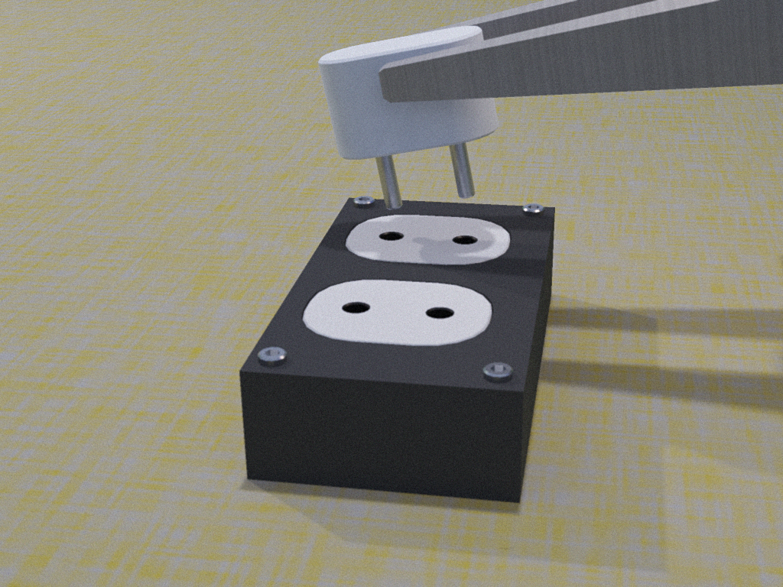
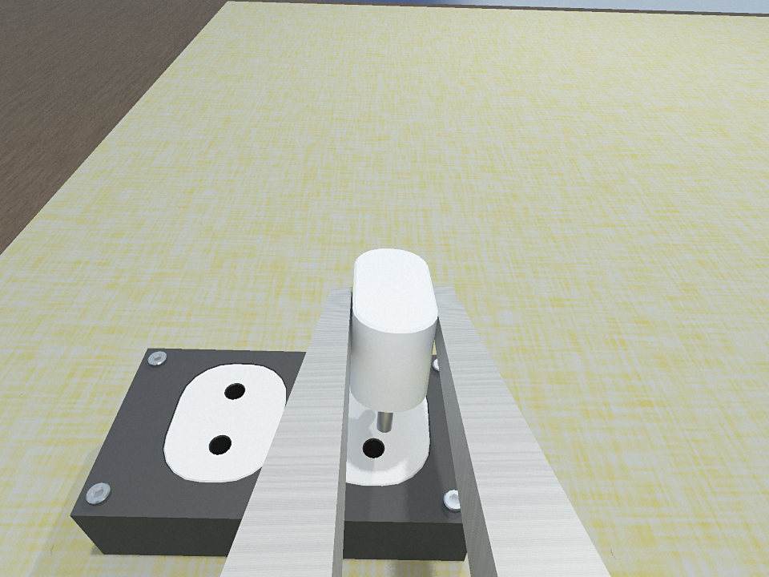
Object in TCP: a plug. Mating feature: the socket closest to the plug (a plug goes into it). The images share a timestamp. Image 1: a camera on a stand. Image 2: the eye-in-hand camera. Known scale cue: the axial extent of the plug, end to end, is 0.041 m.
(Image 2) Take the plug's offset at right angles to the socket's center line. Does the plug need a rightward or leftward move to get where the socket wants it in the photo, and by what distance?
Leftward, 2.5 mm

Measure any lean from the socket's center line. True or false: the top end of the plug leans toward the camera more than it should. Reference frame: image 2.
False

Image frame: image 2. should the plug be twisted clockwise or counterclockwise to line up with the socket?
clockwise

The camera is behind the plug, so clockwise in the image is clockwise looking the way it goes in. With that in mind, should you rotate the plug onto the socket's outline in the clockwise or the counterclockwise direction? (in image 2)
Rotate it in the clockwise direction.

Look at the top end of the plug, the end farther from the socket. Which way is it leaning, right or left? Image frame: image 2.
Right

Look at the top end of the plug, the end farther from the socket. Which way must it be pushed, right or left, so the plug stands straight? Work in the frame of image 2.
Left
